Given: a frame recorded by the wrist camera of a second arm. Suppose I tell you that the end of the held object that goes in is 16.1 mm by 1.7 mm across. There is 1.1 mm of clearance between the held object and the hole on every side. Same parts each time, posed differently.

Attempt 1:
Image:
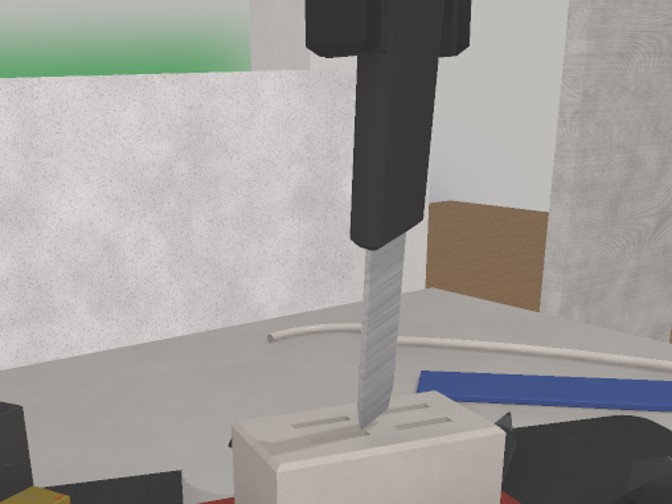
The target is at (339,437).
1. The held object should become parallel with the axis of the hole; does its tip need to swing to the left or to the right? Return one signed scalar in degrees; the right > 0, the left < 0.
2
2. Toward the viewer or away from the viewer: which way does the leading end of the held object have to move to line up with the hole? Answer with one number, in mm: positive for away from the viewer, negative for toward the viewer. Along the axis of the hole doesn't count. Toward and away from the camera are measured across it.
-8

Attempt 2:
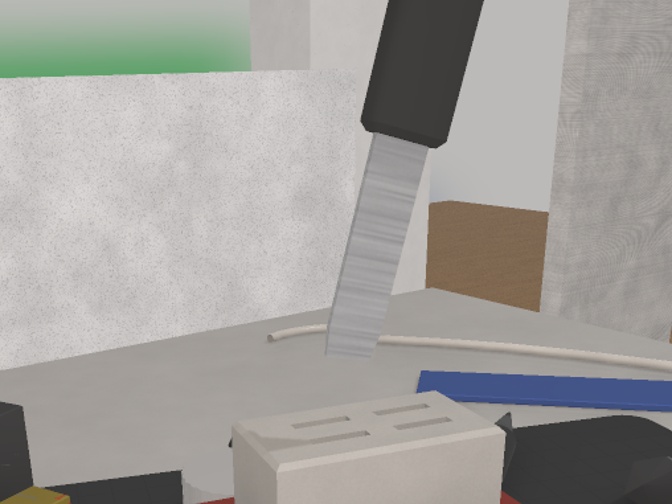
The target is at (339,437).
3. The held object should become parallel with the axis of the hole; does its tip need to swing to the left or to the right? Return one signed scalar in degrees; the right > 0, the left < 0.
13
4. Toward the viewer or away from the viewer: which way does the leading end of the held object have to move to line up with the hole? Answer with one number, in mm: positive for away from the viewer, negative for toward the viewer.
5

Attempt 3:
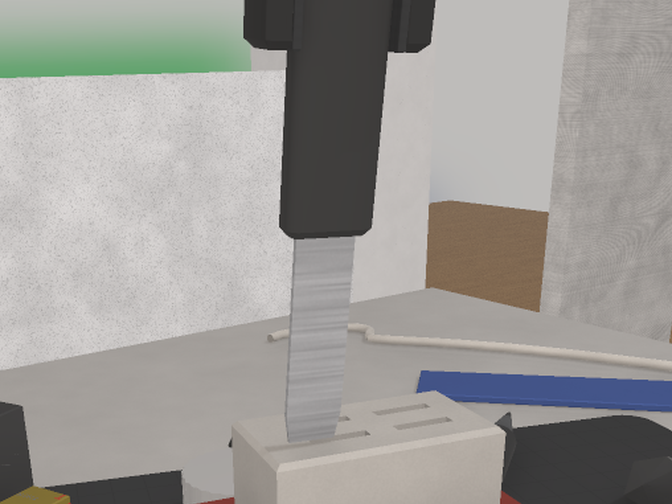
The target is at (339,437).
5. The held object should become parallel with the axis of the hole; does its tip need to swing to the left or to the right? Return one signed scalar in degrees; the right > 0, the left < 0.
4
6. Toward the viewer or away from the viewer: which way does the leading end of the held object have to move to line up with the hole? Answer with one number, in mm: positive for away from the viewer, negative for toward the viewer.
6

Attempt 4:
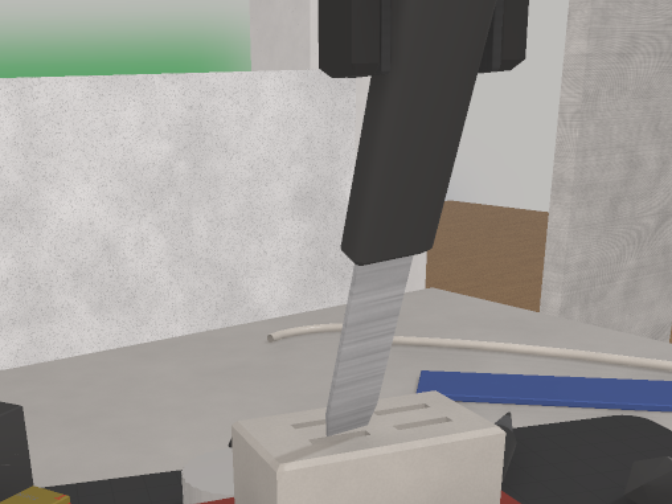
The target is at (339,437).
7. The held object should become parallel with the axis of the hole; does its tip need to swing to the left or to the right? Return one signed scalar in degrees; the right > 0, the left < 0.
9
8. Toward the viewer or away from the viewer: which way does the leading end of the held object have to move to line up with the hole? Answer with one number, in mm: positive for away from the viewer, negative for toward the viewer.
0

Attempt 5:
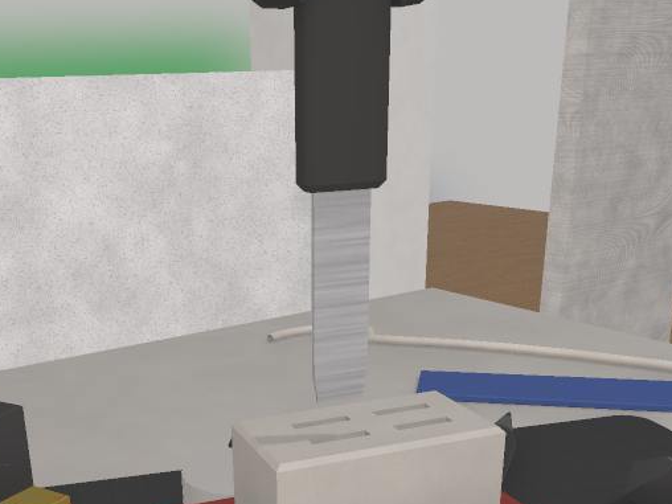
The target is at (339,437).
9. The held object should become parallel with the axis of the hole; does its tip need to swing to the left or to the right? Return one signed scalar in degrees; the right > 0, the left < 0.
0
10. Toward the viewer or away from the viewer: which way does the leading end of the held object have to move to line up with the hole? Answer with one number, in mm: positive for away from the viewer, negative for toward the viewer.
0

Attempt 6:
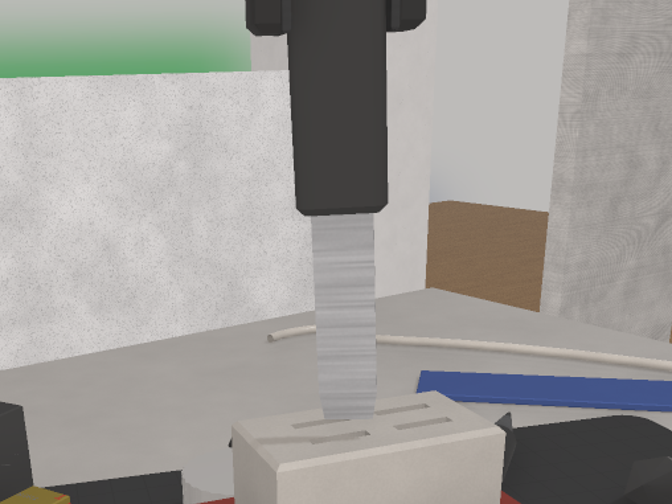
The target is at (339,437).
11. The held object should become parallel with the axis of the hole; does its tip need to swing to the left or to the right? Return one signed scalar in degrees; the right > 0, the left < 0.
-2

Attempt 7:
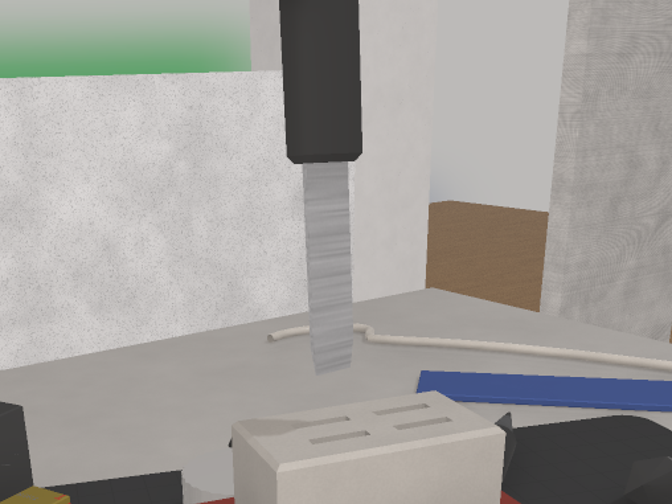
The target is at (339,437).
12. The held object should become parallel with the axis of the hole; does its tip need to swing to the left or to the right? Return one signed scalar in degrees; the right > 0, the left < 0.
-2
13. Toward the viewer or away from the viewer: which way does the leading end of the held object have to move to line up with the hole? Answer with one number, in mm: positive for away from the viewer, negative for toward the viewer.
-8

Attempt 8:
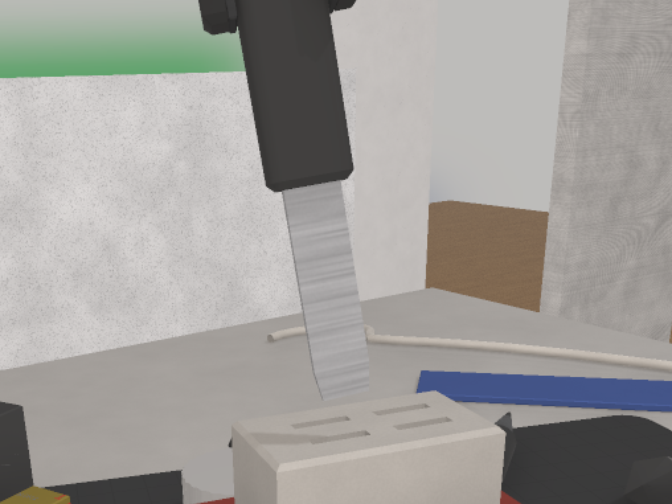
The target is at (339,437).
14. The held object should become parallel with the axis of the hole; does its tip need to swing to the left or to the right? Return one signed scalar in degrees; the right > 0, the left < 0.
-10
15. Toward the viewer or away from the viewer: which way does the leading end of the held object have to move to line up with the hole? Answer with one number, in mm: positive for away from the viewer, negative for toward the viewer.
2
